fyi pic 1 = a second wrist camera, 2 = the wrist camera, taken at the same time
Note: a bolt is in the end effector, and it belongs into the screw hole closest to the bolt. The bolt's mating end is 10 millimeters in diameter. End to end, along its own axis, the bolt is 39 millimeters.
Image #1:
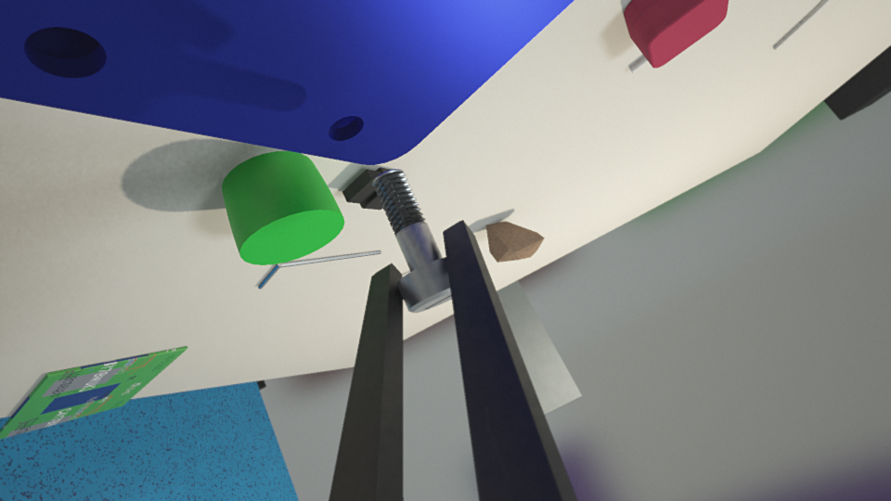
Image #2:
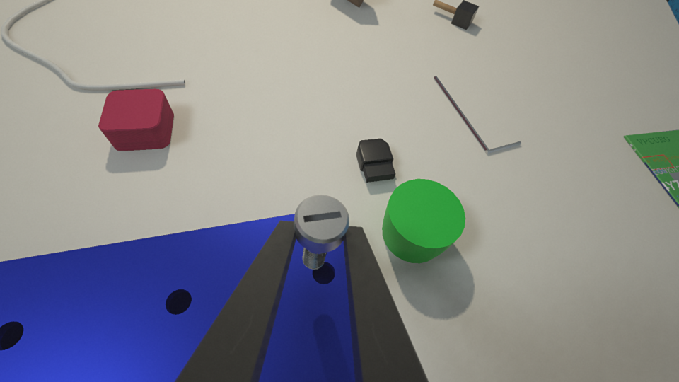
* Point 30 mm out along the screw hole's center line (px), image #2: [326, 250]

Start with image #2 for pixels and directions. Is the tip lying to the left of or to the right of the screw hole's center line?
Left

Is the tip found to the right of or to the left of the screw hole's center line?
Left
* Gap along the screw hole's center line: 22 mm

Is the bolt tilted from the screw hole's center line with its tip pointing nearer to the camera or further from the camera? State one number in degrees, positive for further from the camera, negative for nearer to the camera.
-2
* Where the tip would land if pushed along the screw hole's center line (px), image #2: [312, 274]
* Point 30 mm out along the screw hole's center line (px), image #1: [386, 210]

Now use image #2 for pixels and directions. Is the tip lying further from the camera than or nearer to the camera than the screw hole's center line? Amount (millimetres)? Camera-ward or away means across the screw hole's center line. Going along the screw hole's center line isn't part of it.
1 mm nearer

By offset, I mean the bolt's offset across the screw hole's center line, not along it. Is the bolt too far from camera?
No
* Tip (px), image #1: [388, 177]
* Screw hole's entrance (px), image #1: [346, 128]
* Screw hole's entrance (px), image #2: [323, 272]
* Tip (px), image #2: [313, 259]

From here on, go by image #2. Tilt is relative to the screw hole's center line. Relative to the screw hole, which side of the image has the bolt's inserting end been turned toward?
Left

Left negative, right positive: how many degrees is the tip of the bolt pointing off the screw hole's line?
-3°
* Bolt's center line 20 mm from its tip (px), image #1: [415, 239]
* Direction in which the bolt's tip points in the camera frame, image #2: [-0.14, 0.54, 0.83]
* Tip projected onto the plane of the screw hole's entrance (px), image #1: [357, 117]
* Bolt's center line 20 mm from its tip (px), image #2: [317, 239]
